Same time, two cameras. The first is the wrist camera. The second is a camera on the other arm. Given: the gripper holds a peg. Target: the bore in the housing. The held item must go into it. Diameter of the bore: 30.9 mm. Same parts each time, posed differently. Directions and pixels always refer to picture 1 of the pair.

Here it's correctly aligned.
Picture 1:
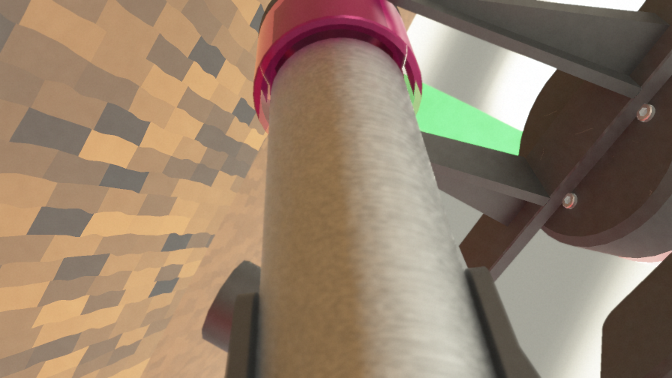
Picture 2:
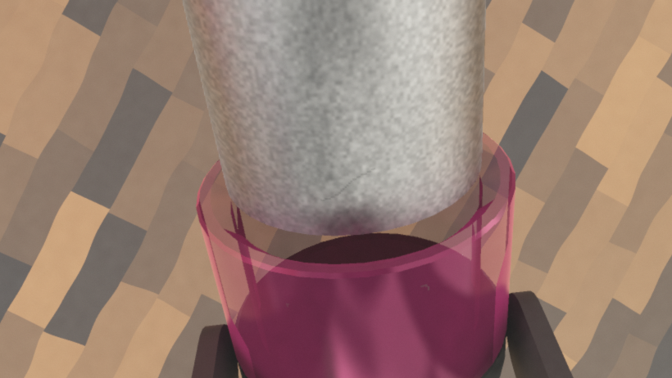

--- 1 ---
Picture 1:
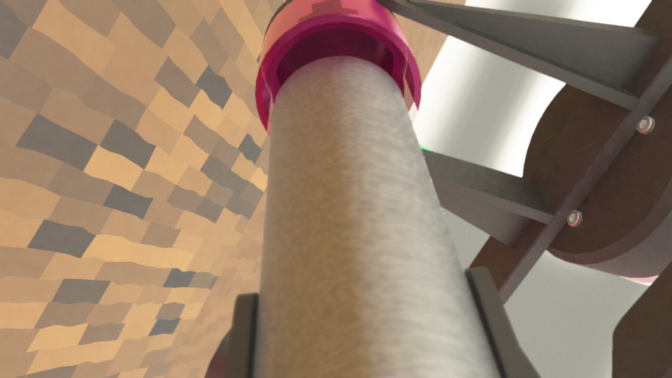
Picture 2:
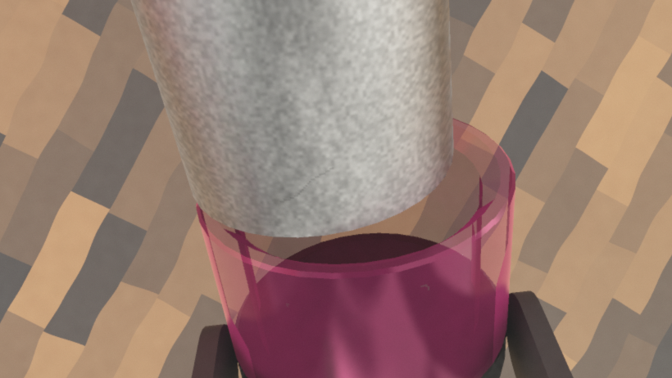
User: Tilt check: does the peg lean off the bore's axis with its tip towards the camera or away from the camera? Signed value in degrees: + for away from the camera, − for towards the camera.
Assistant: -2

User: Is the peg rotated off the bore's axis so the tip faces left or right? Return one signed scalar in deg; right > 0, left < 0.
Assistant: 0

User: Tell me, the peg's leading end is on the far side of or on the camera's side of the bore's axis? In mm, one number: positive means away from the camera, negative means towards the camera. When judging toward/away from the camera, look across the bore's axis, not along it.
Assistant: 3.8
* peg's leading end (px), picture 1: (339, 119)
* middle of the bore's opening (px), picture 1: (338, 97)
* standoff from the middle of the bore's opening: 3.6 mm

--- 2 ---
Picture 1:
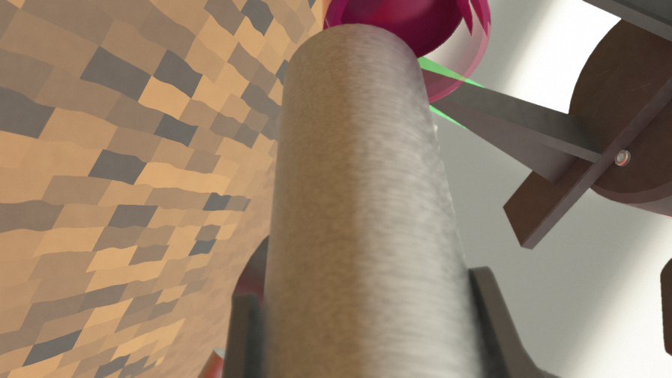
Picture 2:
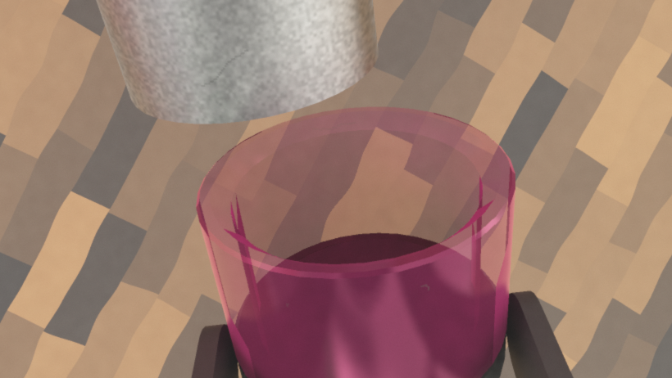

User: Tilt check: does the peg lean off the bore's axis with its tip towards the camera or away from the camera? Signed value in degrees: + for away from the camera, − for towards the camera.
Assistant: -2

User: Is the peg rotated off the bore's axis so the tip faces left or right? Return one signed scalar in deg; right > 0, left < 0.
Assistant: 1

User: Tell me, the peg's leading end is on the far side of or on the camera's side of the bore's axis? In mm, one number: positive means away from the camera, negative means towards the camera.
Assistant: 3.7
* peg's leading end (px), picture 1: (352, 88)
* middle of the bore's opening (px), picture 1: (406, 37)
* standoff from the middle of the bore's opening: 11.4 mm

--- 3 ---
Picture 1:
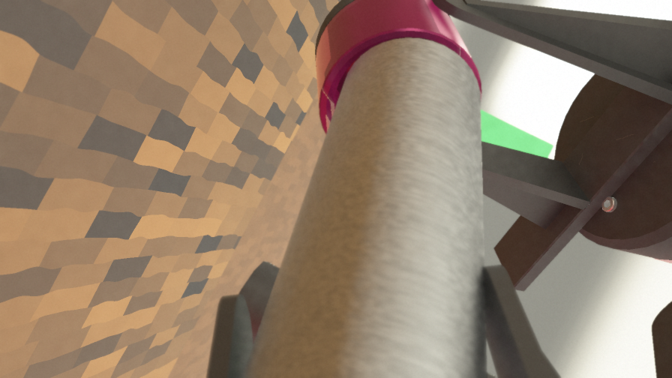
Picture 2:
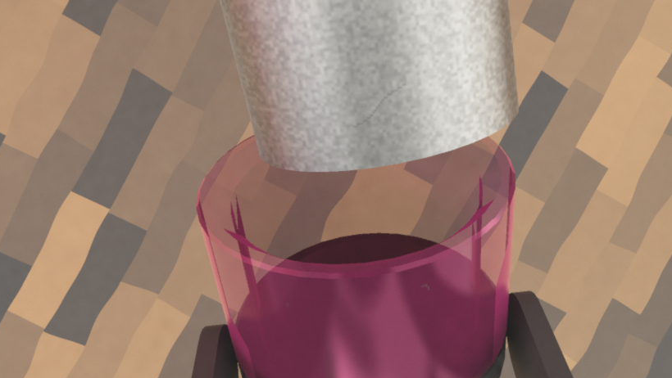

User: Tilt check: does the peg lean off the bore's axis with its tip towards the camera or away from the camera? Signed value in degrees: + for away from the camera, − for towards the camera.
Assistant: 4

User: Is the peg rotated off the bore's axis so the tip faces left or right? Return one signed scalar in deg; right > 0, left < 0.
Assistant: 13

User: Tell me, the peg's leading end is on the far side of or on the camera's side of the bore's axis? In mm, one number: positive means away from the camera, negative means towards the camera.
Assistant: -3.9
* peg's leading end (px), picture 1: (409, 102)
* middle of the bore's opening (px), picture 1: (400, 106)
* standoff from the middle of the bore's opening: 5.6 mm

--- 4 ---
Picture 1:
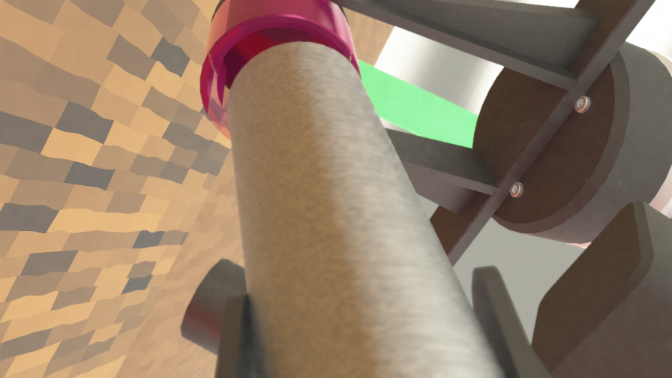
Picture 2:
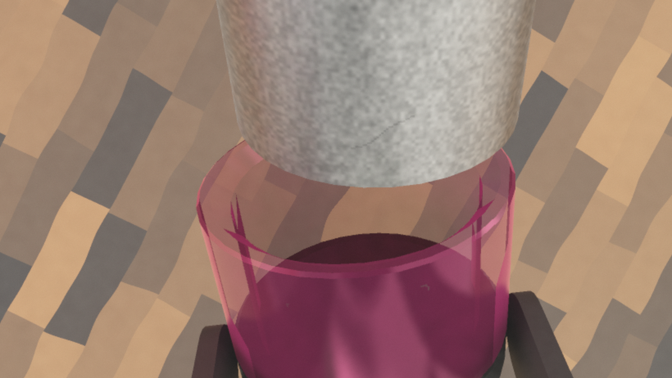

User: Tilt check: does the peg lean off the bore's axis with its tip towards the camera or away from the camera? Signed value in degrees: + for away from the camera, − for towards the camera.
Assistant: 0

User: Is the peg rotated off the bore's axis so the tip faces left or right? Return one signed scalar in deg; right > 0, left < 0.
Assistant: -7

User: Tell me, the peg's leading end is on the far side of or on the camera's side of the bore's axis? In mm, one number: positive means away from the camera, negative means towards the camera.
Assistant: -2.1
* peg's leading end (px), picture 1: (297, 106)
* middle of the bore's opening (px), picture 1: (281, 92)
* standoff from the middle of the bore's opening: 10.0 mm

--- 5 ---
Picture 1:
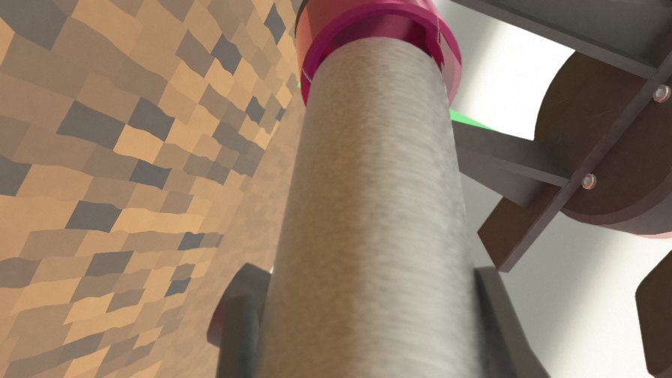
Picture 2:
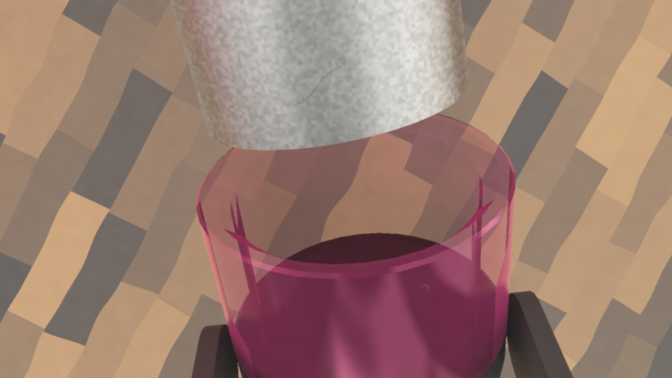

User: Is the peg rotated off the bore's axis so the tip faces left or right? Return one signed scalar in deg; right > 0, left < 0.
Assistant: 10
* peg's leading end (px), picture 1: (377, 101)
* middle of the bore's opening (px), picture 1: (381, 81)
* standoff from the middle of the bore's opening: 8.8 mm
